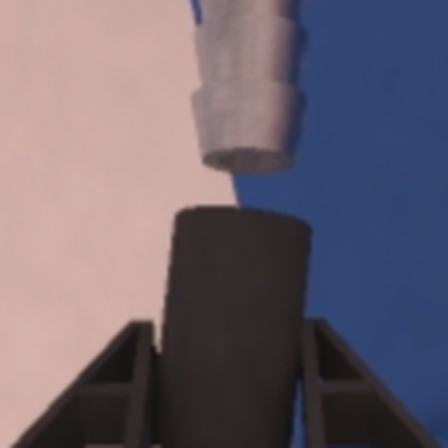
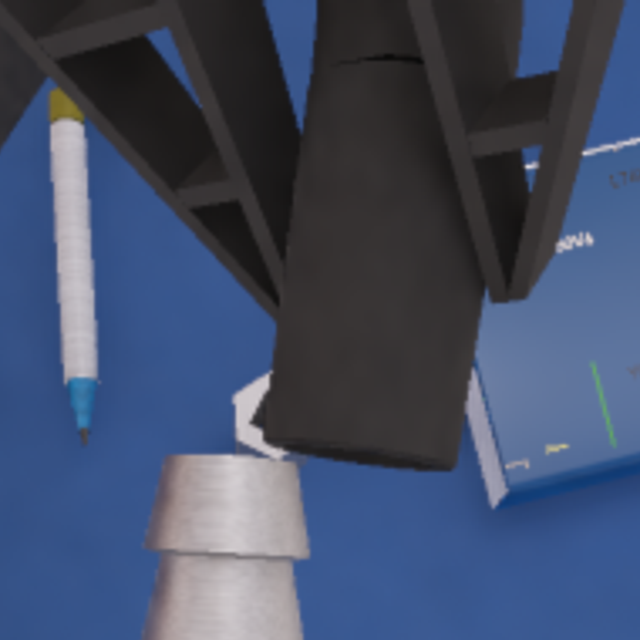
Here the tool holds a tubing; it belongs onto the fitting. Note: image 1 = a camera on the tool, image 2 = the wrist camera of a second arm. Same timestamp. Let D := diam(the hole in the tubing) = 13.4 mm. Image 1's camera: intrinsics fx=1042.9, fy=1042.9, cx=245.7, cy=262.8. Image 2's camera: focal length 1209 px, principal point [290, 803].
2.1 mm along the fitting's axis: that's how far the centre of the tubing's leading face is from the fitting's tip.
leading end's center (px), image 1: [243, 221]
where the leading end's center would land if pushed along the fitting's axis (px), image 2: [356, 482]
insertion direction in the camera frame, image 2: [-0.06, 0.98, 0.19]
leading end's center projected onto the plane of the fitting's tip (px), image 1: [244, 204]
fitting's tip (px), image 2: [230, 461]
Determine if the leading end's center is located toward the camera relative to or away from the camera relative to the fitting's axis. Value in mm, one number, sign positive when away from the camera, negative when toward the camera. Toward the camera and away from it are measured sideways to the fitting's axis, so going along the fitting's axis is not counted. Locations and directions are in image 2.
15.2
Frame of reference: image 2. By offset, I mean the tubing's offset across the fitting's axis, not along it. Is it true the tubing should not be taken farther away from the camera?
Yes
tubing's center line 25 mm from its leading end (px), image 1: [222, 422]
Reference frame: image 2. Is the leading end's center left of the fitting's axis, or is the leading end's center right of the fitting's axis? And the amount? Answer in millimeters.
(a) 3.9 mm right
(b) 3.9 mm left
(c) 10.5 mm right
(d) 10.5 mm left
c
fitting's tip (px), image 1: [248, 161]
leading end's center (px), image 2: [358, 457]
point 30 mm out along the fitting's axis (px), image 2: [249, 29]
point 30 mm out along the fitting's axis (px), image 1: [241, 443]
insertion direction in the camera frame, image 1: [0.02, -0.98, 0.20]
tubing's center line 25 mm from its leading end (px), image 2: [403, 153]
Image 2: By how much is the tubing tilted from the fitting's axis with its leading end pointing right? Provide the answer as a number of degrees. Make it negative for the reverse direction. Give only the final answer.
-5
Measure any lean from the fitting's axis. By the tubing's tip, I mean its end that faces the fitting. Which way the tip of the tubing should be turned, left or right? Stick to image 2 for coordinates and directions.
It should be turned to the right.
